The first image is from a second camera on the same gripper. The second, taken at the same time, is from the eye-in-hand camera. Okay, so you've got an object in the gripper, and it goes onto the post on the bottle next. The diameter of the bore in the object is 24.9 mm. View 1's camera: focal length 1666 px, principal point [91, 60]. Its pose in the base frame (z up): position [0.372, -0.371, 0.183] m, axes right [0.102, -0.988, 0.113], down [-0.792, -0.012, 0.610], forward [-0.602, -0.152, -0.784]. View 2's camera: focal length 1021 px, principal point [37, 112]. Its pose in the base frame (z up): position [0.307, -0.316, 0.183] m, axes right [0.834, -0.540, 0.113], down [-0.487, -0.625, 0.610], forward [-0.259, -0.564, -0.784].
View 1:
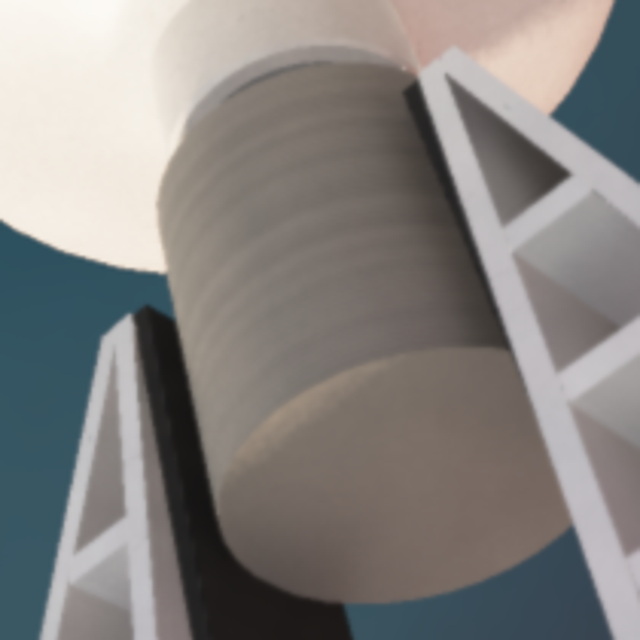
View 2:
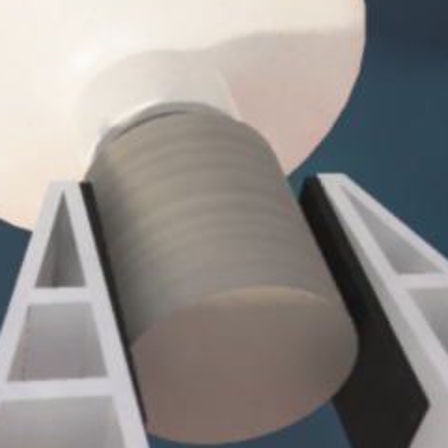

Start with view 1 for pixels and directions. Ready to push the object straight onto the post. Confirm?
Yes. It's lined up and straight, so slide it straight on.
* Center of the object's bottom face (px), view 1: [320, 191]
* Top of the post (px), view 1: [304, 150]
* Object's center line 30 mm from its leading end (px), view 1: [415, 483]
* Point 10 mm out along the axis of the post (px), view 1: [330, 231]
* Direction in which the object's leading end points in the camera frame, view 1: [-0.11, -0.61, 0.78]
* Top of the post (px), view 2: [168, 166]
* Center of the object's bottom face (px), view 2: [178, 191]
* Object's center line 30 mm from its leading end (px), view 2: [236, 370]
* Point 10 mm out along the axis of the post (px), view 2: [184, 215]
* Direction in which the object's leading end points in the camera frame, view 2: [-0.11, -0.61, 0.78]
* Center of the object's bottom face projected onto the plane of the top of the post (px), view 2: [169, 165]
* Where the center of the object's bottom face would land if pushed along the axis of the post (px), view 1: [306, 149]
